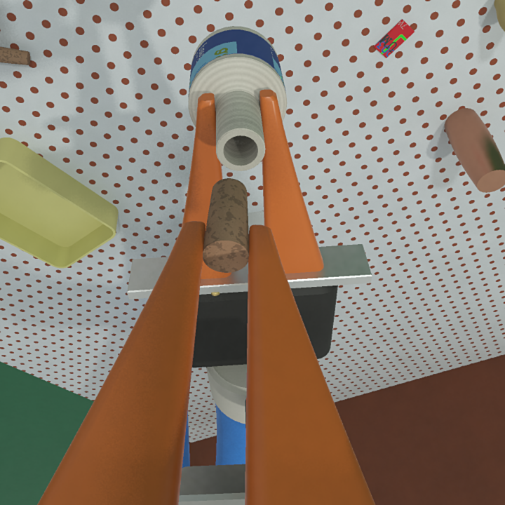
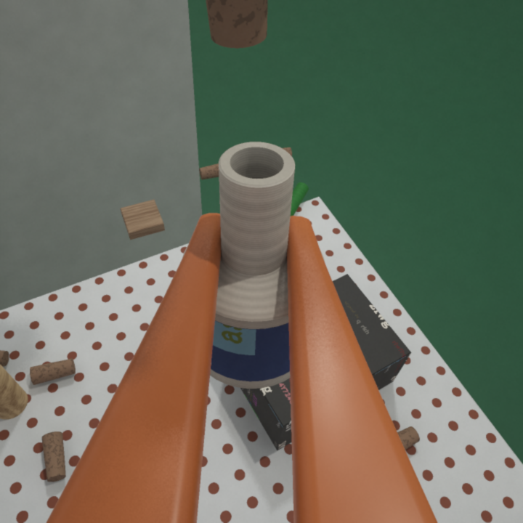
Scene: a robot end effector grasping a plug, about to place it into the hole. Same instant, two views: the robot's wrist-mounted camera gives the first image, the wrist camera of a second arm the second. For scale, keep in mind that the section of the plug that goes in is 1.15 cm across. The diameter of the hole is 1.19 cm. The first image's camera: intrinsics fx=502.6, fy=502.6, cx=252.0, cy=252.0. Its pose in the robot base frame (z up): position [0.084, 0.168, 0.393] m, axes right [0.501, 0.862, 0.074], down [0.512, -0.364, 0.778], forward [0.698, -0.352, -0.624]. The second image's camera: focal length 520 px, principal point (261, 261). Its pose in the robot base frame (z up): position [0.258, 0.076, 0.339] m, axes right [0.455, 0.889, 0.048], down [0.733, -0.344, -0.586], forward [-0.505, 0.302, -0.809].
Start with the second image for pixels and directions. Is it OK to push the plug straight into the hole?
No. Tilt the plug's tail end 3.3° to the right and 2.3° away from the viewer, pivoting on its tip. Move the plug 4.0 mm to the right and 2.7 mm toward the viewer. Then push it straight in.
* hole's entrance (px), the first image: (240, 150)
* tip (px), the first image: (229, 192)
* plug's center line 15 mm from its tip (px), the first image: (227, 226)
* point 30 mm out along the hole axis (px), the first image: (244, 205)
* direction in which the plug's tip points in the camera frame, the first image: [0.00, -0.72, 0.70]
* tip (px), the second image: (238, 34)
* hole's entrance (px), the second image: (256, 162)
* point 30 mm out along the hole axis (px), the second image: (261, 22)
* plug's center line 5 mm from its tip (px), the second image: (237, 7)
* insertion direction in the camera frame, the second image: [-0.03, 0.69, 0.72]
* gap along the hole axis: 26.5 mm
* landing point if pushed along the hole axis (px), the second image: (238, 154)
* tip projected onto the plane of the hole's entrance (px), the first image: (228, 144)
